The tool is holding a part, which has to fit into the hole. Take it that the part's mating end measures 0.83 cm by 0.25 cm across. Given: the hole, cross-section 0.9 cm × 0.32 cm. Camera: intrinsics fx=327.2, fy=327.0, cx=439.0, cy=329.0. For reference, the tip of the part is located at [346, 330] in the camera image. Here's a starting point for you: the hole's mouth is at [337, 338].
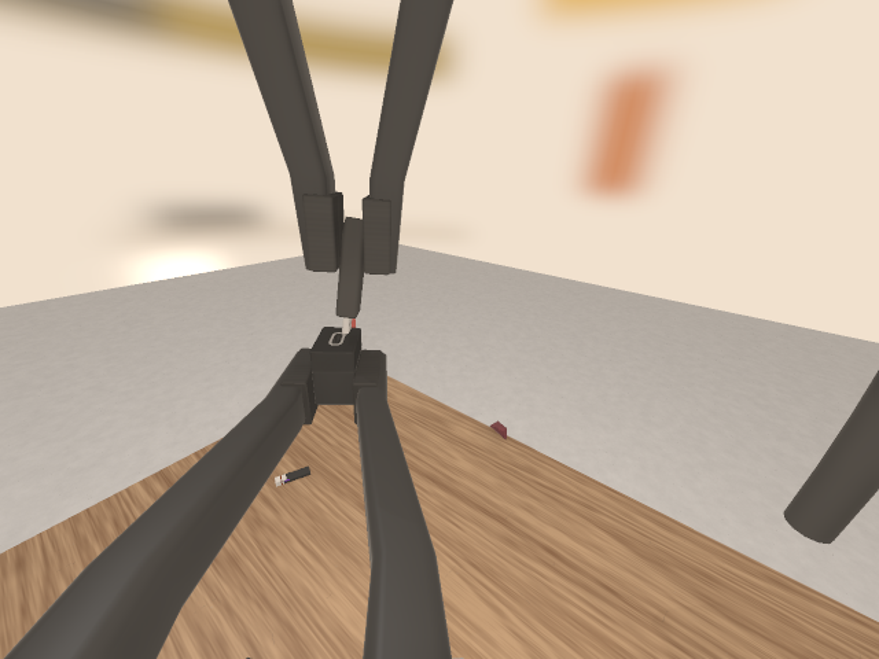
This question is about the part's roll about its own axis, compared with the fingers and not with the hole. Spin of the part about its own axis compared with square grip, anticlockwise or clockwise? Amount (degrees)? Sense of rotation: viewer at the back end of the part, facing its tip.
Hard to tell from this view: somewhere between 20.0° clockwise and 9.0° anticlockwise. A closer look or another angle would help.

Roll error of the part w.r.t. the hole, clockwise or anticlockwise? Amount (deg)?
Can't tell exactly from this view: probably between 7.0° clockwise and 22.0° anticlockwise. I'd look again from closer, or from another side.

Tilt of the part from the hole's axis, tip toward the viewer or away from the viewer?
Toward

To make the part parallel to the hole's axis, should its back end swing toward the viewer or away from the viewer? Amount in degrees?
6.4° toward

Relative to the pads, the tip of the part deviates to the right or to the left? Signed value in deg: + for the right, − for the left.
-6.2

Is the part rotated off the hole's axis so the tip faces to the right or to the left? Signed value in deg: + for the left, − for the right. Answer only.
7.6

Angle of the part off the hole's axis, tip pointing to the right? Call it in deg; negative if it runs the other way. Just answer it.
-7.6

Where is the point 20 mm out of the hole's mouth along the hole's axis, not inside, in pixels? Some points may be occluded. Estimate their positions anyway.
[334, 289]

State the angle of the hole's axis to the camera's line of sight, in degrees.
62.8

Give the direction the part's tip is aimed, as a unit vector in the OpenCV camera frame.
[-0.17, 0.94, 0.29]

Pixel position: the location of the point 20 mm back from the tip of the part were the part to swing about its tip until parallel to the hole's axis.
[344, 280]

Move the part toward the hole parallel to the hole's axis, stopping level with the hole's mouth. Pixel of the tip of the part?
[347, 339]

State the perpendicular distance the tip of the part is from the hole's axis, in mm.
4
